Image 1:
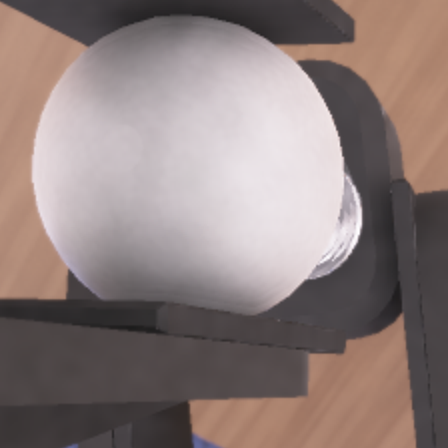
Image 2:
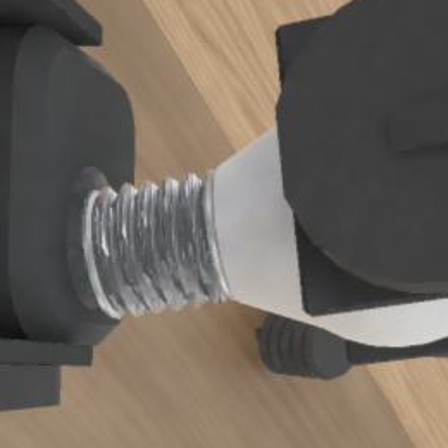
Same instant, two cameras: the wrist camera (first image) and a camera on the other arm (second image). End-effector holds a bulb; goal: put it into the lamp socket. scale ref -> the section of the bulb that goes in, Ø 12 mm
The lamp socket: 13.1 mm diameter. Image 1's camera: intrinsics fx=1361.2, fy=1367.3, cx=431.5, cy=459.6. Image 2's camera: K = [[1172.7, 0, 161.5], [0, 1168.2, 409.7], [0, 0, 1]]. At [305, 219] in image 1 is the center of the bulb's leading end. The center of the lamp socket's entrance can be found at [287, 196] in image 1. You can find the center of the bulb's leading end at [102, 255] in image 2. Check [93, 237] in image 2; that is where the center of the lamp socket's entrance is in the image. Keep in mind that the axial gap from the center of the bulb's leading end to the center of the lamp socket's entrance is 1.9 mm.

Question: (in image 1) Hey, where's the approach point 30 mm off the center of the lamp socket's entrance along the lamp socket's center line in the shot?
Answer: [210, 143]
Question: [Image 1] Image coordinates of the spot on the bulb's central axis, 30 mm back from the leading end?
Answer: [169, 167]
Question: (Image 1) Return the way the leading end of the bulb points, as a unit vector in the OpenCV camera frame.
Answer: [0.25, -0.04, 0.97]
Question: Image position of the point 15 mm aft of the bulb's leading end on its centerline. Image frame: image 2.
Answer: [264, 228]
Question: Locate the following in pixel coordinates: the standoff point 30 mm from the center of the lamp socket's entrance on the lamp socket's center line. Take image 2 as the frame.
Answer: [422, 237]
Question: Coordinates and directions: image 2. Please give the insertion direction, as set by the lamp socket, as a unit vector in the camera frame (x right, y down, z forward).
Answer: [-0.95, -0.04, 0.30]
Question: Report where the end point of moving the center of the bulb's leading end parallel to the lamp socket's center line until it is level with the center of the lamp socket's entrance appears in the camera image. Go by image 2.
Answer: [81, 255]
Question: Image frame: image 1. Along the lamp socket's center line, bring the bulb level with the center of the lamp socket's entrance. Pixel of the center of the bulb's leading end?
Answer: [309, 221]
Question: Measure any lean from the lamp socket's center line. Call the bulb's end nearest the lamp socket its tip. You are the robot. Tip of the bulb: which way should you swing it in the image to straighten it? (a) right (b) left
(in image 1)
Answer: b
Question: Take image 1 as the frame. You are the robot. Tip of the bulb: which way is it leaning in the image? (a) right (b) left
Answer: a
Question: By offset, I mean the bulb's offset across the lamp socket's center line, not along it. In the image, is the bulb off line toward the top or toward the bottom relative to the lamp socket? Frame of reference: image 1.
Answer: Toward the bottom
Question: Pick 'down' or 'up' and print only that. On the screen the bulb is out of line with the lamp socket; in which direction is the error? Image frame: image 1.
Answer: down
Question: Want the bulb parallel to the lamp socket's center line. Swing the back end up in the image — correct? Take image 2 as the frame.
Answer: no
